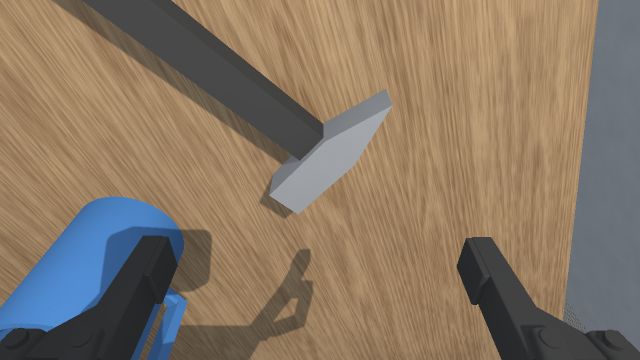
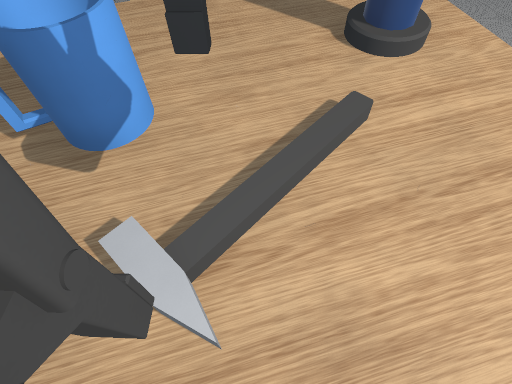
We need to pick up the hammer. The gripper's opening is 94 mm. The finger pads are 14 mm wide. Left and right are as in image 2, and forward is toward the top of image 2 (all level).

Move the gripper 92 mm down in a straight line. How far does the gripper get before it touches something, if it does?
All the way
